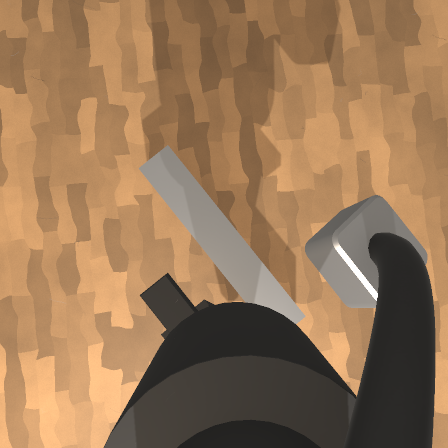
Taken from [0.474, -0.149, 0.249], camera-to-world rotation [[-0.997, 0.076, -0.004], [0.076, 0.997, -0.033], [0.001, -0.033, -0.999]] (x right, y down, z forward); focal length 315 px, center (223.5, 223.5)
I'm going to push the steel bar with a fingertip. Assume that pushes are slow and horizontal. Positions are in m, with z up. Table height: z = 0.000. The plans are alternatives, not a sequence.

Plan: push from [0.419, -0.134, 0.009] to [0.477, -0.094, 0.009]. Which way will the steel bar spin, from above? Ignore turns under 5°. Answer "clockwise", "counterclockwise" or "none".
clockwise

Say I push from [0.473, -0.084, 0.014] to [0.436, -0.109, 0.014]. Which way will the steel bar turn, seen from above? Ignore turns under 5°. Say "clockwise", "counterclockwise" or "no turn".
counterclockwise

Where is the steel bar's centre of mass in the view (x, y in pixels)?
[221, 241]

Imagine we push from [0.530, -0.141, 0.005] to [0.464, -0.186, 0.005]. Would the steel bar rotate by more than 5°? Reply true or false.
true

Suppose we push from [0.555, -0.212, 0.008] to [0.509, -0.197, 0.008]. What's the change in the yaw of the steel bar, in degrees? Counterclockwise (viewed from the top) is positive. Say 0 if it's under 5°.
-10

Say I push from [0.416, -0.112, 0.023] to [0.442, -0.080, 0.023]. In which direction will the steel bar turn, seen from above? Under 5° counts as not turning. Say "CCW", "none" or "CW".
CW
